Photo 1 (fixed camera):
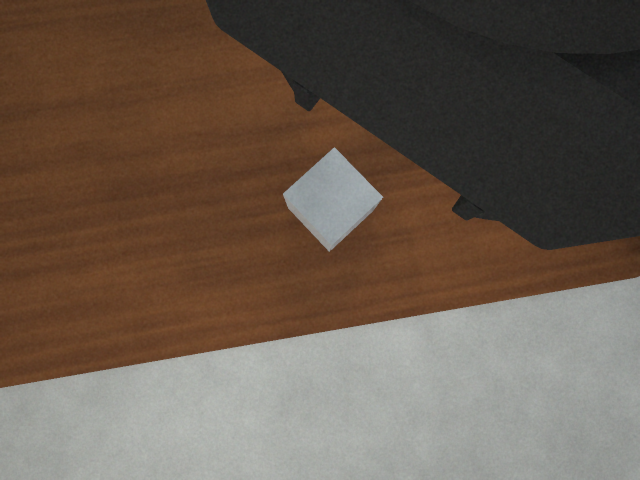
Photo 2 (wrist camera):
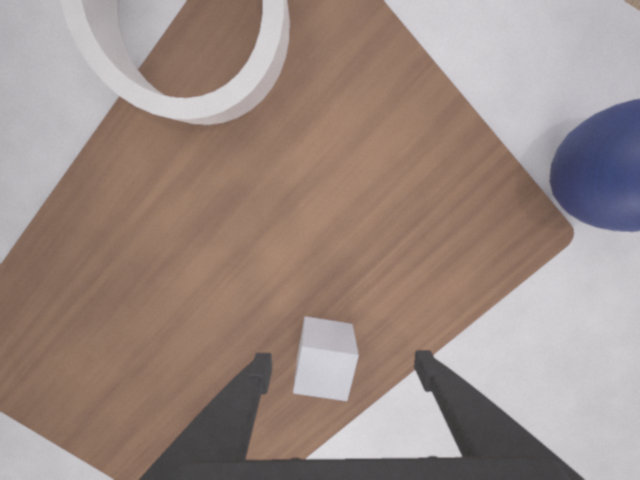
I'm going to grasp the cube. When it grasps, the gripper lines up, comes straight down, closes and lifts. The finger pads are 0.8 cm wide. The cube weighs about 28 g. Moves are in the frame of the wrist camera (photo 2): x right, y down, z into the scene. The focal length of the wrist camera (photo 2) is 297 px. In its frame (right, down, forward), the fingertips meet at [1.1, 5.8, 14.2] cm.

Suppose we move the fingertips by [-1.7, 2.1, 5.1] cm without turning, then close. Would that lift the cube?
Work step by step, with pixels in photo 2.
Open fingertips: [258, 361] and [362, 359]
Their height above the table: 0.6 cm
Way in: clear.
The fingers overlap it by 2.6 cm from their tips.
Width at the pads: 3.2 cm
Once gripped, the pads press on it about 5° from head-on.
Weight: about 28 g
Center of mass: [324, 356], 1.2 cm horizontally from the middle of where it's gripped
The pads can hold that.
Answer: Yes

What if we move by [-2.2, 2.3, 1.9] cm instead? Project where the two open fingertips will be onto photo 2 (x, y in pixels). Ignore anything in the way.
[237, 389] and [362, 387]

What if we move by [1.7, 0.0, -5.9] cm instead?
[299, 446] and [540, 442]

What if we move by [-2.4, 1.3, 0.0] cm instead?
[223, 388] and [364, 386]

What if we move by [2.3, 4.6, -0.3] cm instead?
[321, 461] and [465, 459]

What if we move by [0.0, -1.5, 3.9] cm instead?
[282, 310] and [393, 308]

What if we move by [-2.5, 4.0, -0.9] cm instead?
[213, 457] and [364, 455]
